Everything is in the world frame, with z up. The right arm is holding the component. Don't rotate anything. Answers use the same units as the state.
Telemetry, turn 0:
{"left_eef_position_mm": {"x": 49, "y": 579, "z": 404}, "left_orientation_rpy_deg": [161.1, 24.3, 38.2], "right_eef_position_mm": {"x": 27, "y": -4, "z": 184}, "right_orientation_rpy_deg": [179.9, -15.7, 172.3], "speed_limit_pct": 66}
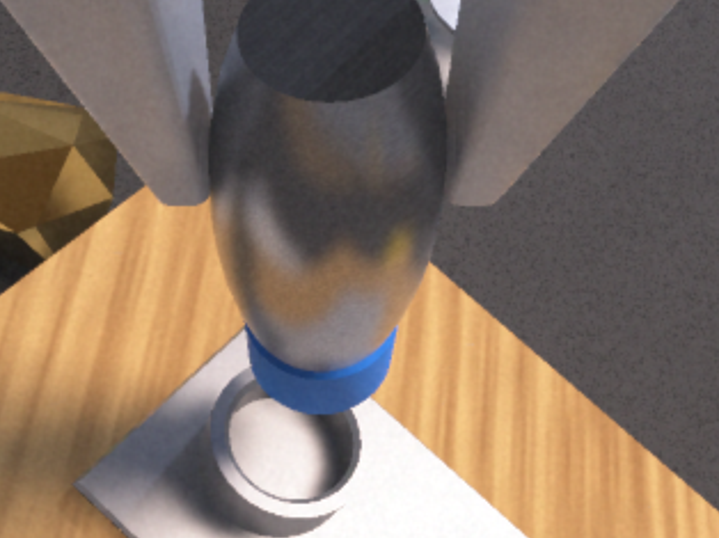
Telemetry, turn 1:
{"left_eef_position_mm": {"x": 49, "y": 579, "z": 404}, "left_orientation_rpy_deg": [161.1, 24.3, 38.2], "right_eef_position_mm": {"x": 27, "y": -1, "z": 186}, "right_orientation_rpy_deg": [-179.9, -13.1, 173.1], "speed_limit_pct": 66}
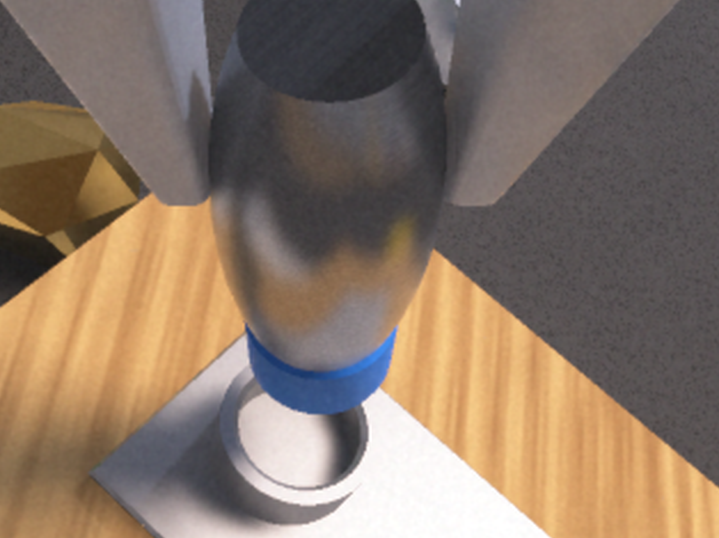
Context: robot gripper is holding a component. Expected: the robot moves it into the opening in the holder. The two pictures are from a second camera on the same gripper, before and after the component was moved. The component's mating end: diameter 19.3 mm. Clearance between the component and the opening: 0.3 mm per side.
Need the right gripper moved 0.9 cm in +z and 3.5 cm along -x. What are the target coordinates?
{"x": -8, "y": -1, "z": 195}
